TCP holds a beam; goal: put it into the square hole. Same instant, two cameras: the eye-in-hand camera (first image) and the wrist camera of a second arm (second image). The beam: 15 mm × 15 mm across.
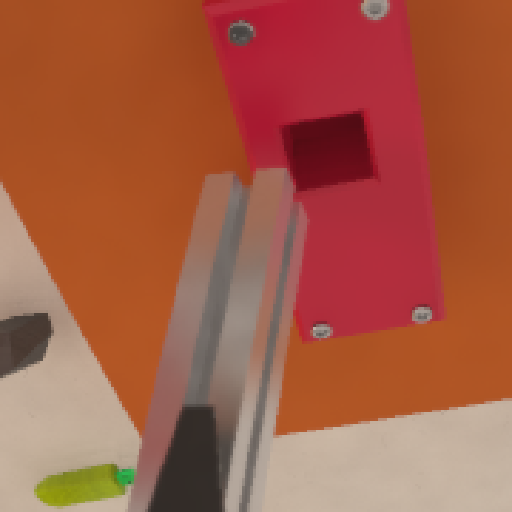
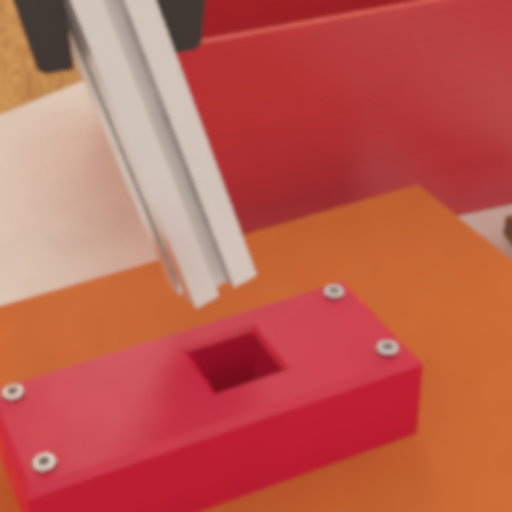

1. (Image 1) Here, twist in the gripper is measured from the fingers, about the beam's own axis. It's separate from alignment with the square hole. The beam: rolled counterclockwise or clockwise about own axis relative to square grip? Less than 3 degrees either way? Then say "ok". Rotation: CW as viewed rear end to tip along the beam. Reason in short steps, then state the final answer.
Across its tip, its midline runs from (220, 200) to (297, 194)
Square in the fingers, that would run from (217, 194) to (299, 200)
So it's rolled about 13° counterclockwise
=> counterclockwise
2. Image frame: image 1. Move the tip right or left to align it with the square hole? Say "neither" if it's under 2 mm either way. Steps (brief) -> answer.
Tip at (258, 197), square hole at (328, 155)
Gap along the axis ≈ 11.2 mm
Pushed straight in, it lands at (257, 162)
Its miss has a component of 70.9 px left
Scale that way ≈ 5.24 px/mm
Offset = 70.9 / 5.24 = 13.5 mm
=> right
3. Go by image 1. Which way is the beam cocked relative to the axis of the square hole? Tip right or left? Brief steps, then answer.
Tip at (258, 197)
30 mm back along its center line: (229, 339)
If it were straight, that would be at (259, 312)
The difference has a component of 34.9 px left
At about 6.23 px/mm, that's 34.9 / 6.23 = 5.6 mm
Its rear end leans asin(5.6 / 30) = 11° that way, so its tip points right
=> right
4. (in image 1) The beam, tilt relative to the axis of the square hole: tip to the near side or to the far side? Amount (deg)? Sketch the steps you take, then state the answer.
Tip at (258, 197)
30 mm back along its center line: (229, 339)
If it were straight, that would be at (259, 312)
The difference has a component of 31.0 px to the far side
At about 4.41 px/mm, that's 31.0 / 4.41 = 7.0 mm
Its rear end leans asin(7.0 / 30) = 13° that way, so its tip points to the near side
=> 13 degrees to the near side
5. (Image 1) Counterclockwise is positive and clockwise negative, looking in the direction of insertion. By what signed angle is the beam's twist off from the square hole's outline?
+3°
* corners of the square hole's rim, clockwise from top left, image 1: (279, 129), (362, 114), (375, 181), (296, 195)
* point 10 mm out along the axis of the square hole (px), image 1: (332, 186)
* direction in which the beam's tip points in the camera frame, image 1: [0.13, -0.90, 0.41]
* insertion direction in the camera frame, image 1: [-0.05, -0.78, 0.62]
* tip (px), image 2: (212, 281)
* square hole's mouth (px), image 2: (234, 357)
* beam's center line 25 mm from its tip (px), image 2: (172, 179)
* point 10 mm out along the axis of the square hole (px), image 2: (232, 320)
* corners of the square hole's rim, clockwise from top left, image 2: (186, 348), (251, 327), (284, 367), (215, 390)
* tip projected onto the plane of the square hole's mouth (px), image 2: (215, 322)
